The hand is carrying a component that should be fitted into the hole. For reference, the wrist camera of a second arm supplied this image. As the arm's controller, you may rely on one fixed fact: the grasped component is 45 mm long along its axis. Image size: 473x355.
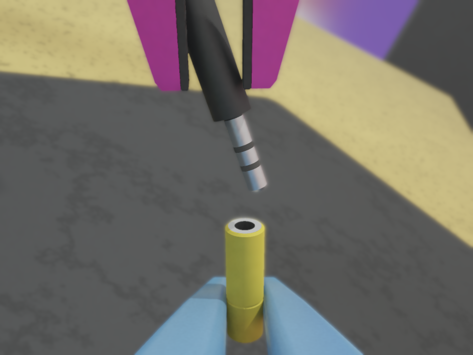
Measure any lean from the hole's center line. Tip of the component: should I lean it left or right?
Left.
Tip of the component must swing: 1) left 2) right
1
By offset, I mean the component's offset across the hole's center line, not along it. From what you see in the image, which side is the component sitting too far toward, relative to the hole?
The right
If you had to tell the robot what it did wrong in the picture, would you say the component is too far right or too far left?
I'd say it's too far right.
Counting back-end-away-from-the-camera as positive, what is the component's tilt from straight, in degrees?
5 degrees
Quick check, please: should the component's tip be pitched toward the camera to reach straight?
No
